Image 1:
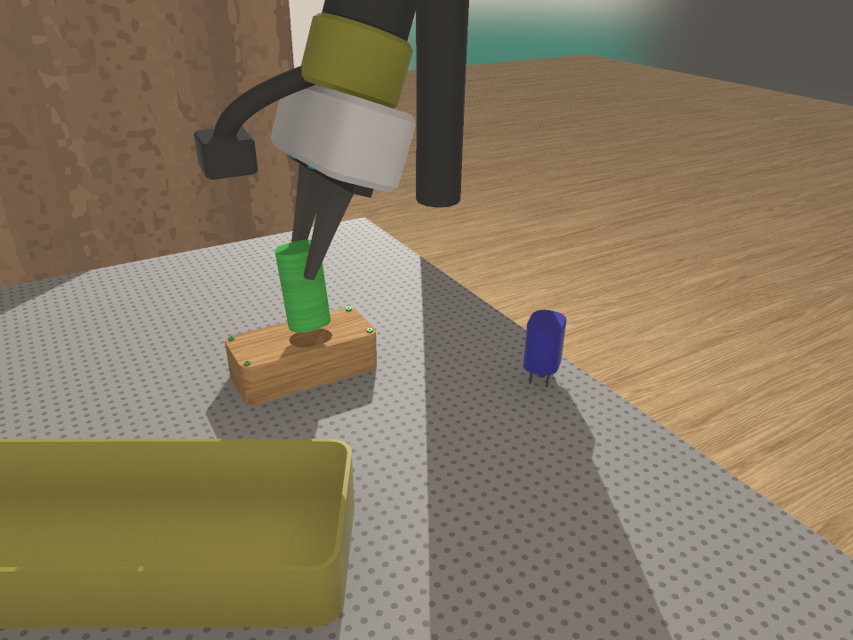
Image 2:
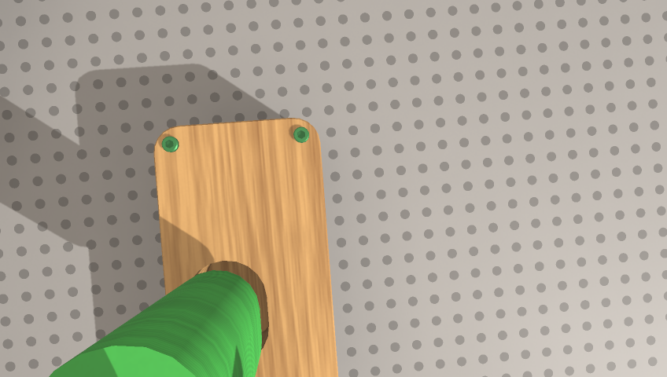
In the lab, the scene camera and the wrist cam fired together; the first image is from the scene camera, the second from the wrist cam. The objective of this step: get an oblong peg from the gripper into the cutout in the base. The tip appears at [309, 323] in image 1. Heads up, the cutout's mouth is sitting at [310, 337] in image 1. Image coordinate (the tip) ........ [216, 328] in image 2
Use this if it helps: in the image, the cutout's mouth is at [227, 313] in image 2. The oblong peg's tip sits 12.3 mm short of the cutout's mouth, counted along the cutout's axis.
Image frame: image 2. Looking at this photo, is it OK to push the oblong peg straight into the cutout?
No. Tilt the oblong peg's tail end 3° left and 3° down in the image, pivoting on its tip. Then slide it straight in.
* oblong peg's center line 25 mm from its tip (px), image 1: [304, 292]
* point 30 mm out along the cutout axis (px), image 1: [307, 301]
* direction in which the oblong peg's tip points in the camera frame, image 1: [0.06, 0.88, 0.47]
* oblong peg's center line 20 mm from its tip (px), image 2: [199, 355]
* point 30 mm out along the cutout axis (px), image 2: [197, 356]
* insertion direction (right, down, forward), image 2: [-0.04, -0.01, 1.00]
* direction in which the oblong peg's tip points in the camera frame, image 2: [-0.09, 0.05, 0.99]
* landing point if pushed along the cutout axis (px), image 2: [227, 314]
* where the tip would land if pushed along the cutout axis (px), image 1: [310, 337]
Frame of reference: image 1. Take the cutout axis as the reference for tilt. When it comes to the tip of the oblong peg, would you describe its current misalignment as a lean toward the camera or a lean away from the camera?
Toward
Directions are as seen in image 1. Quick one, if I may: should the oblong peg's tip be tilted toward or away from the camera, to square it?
Away
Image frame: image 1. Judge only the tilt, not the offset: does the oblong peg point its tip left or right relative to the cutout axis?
right
